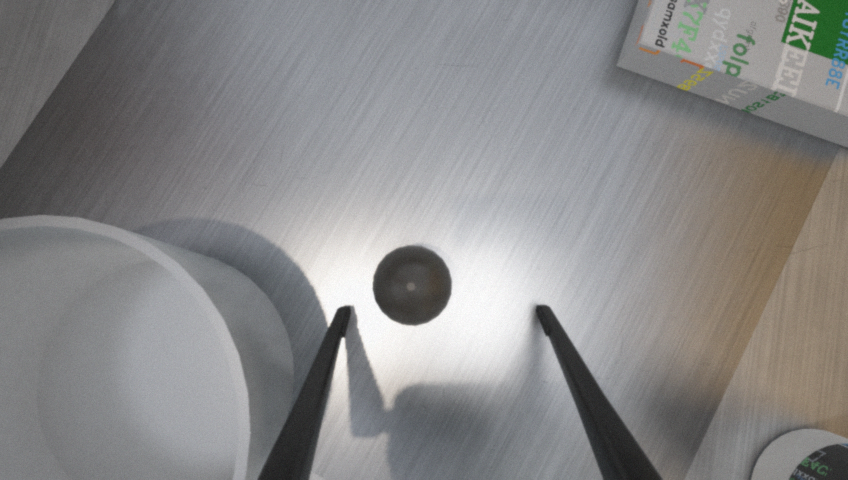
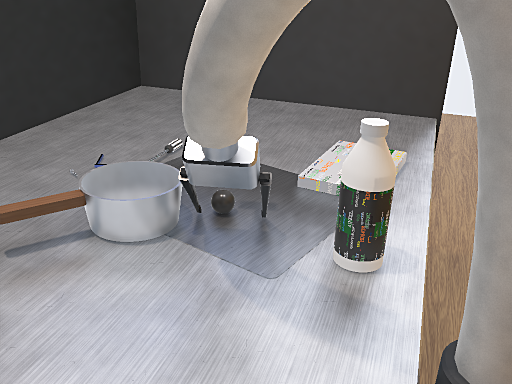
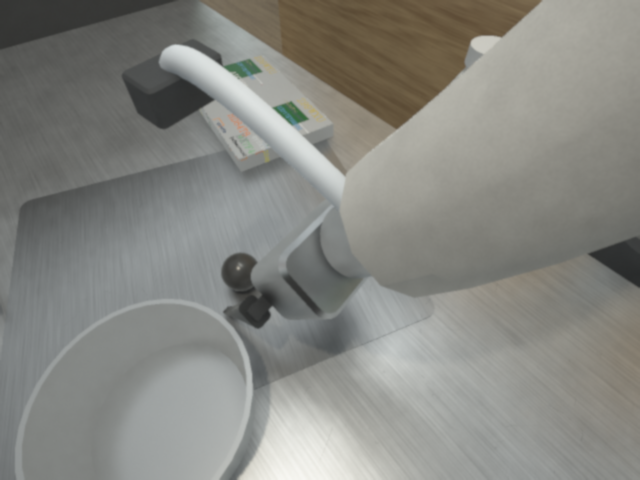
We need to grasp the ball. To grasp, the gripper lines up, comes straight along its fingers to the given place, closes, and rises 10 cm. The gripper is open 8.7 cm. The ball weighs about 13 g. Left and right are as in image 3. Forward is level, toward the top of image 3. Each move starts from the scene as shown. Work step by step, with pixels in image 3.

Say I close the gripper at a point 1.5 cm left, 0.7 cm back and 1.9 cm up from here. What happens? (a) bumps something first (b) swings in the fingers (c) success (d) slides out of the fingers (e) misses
Open fingertips: (204, 306) and (274, 240)
Their height above the table: 2.3 cm
Way in: a finger hits the pan at (210, 310).
Answer: a

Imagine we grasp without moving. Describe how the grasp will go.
Open fingertips: (228, 308) and (292, 245)
Their height above the table: 0.4 cm
Way in: clear.
The fingers overlap it by 1.3 cm from their tips.
They only catch its edge, so the first finger pushes it aside.
Answer: A finger catches its edge, and pushes it aside.

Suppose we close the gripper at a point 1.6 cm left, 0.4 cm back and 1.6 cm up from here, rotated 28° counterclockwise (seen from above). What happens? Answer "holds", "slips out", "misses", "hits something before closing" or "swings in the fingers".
Open fingertips: (226, 313) and (254, 232)
Their height above the table: 2.0 cm
Way in: clear.
The fingers overlap it by 1.4 cm from their tips.
Width at the pads: 3.3 cm
Once gripped, the pads press on it about 15° from head-on.
Weight: about 13 g
Center of mass: (240, 271)
The pads can hold that.
Answer: holds
